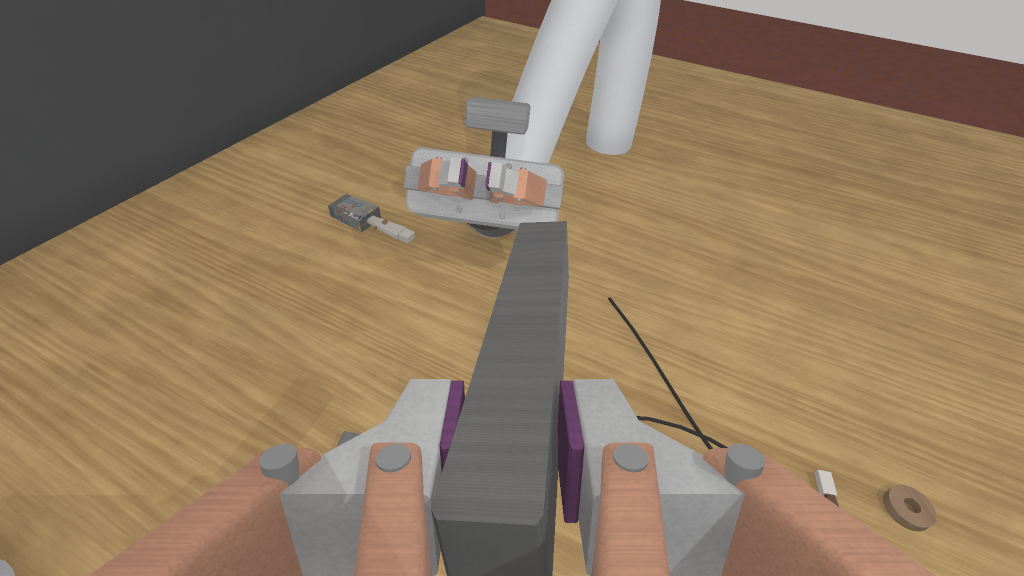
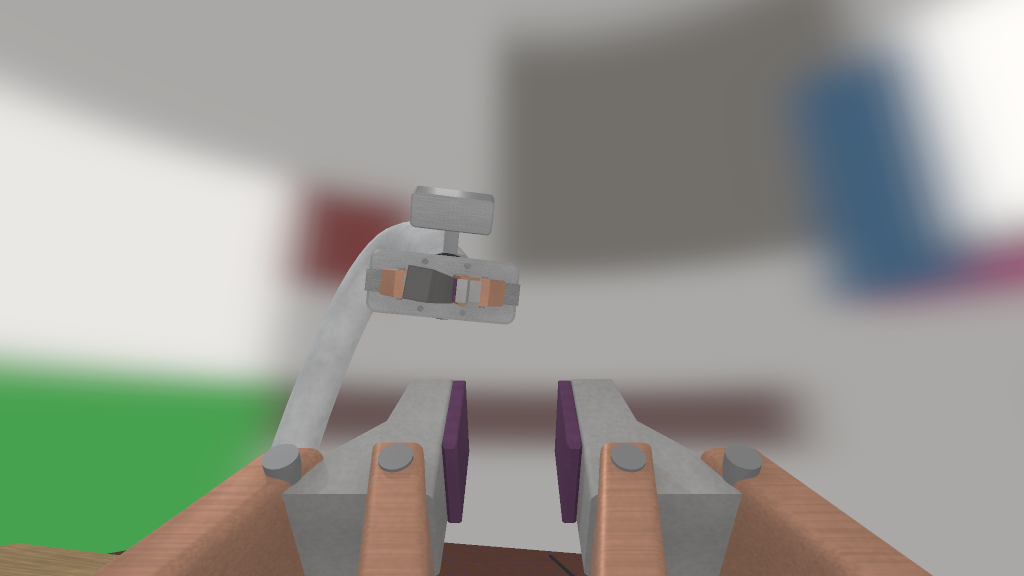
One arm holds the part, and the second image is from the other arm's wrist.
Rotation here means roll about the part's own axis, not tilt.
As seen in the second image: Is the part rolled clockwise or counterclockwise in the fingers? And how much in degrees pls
clockwise, 5°

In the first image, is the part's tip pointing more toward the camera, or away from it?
away
